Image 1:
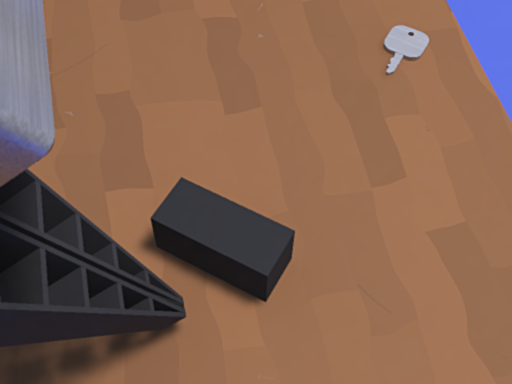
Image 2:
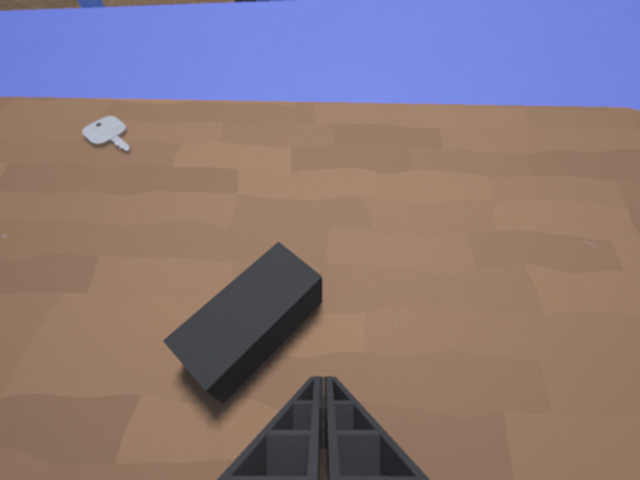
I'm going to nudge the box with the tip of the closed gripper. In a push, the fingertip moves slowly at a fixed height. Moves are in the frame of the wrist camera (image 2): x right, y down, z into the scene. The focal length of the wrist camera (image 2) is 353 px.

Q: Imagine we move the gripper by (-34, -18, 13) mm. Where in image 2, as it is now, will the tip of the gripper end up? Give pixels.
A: (248, 340)

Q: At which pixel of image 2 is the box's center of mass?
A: (252, 319)

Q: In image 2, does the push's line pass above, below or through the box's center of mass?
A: Below it

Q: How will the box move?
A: It slides, and turns clockwise by about 25° (seen from above).

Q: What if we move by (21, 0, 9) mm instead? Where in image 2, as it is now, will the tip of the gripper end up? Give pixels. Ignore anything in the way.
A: (371, 383)

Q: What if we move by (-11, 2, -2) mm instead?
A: (296, 400)

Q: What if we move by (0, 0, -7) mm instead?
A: (323, 400)
